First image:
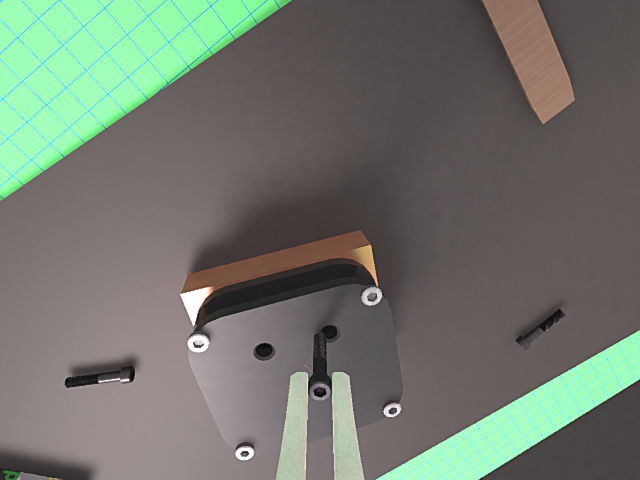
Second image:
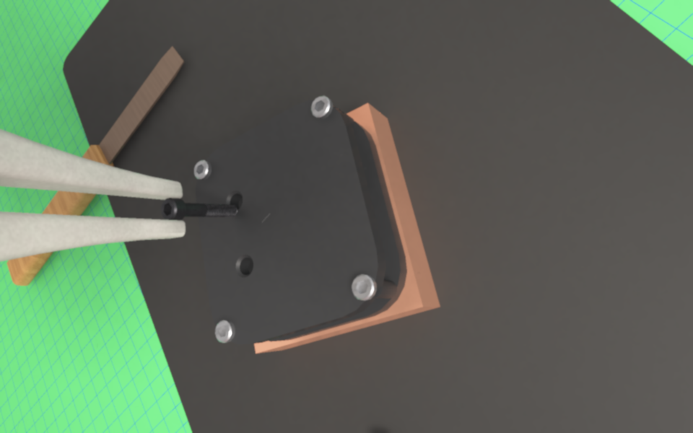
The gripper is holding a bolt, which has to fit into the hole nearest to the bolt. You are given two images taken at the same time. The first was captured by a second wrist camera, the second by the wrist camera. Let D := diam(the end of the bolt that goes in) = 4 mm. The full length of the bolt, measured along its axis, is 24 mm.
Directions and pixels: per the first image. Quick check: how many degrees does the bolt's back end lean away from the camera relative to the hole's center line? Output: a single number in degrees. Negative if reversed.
-4.5
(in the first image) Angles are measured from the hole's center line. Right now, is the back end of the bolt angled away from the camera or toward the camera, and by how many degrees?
Toward the camera, 4.5 degrees
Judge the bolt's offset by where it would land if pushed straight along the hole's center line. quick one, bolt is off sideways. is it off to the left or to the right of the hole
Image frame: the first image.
to the left
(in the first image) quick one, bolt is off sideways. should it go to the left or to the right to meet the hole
to the right
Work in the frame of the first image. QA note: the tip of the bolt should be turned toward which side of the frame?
Left
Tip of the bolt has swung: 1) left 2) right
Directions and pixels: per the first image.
2
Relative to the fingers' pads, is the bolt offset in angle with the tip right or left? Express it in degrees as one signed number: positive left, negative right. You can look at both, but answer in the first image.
0.0
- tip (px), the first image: (320, 337)
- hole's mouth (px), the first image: (329, 333)
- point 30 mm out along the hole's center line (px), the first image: (352, 408)
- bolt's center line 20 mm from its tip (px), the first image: (320, 381)
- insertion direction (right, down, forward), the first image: [-0.15, -0.37, 0.91]
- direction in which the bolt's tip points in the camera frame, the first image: [0.00, -0.34, 0.94]
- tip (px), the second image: (232, 210)
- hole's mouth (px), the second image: (234, 201)
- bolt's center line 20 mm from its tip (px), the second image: (179, 209)
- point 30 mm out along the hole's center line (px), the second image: (152, 178)
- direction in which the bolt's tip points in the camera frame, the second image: [0.52, 0.01, 0.85]
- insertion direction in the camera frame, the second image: [0.49, 0.16, 0.85]
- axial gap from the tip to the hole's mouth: 0.9 mm
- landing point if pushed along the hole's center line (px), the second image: (234, 211)
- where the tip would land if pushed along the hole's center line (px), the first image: (319, 335)
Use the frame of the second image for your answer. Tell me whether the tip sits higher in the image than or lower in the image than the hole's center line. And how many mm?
lower, 3.0 mm
